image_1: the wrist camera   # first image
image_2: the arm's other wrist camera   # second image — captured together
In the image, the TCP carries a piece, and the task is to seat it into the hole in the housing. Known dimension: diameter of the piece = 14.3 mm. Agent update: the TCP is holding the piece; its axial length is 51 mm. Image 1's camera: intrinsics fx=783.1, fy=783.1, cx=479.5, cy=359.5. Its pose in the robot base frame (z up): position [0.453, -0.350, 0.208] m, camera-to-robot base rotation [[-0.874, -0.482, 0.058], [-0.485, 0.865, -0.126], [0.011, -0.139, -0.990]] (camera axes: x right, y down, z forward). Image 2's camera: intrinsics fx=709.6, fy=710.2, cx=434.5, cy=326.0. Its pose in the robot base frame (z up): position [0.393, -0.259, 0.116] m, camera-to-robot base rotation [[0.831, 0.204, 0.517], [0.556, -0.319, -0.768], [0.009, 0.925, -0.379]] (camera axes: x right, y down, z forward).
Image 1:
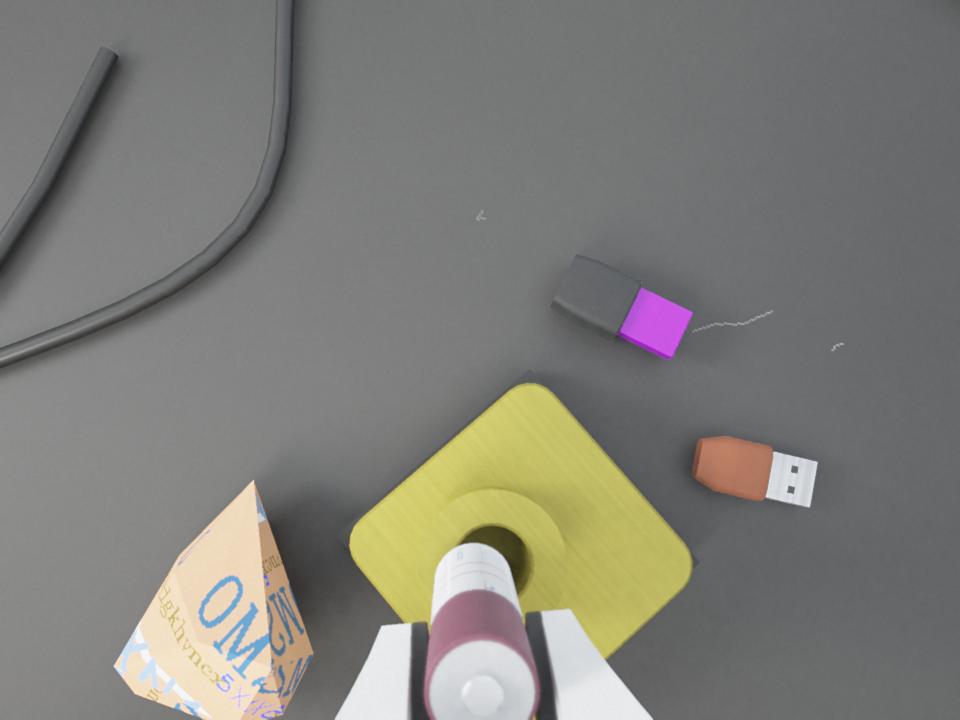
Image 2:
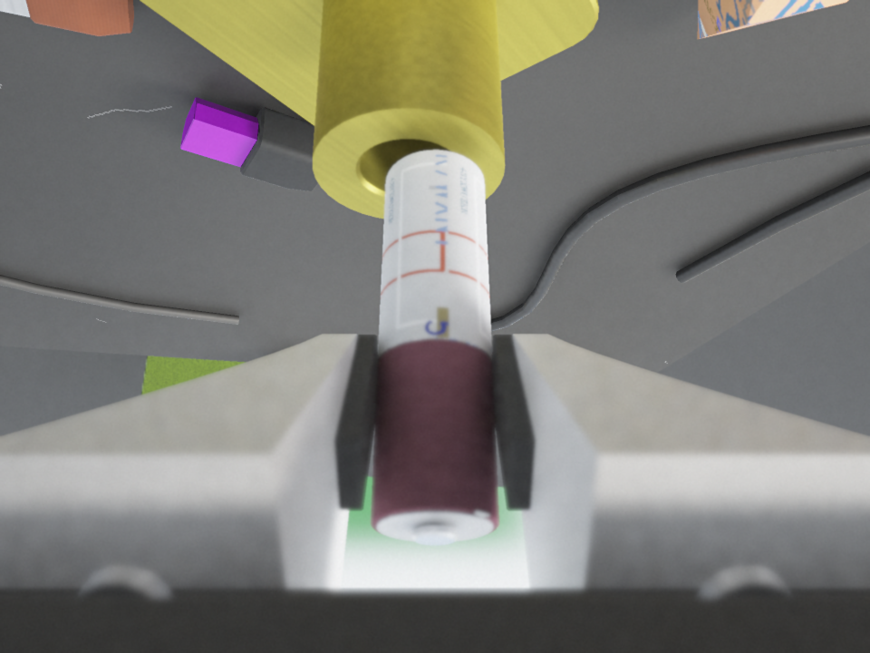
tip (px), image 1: [473, 581]
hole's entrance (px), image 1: [492, 565]
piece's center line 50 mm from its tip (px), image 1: [482, 693]
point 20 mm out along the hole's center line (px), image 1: [495, 579]
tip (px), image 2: [434, 183]
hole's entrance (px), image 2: [409, 171]
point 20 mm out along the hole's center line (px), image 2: [408, 292]
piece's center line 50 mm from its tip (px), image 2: [434, 528]
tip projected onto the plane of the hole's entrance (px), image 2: [434, 163]
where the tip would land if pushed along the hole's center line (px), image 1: [473, 578]
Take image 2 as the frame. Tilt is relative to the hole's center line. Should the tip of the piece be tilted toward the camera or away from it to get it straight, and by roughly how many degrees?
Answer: Toward the camera, 7.7°
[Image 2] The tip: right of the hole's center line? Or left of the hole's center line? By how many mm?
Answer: right, 3.8 mm
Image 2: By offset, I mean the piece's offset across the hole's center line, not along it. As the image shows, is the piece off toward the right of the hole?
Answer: Yes
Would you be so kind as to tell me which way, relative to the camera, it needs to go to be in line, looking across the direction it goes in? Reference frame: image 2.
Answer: Away from the camera
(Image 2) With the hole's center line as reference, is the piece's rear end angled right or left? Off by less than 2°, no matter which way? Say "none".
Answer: none
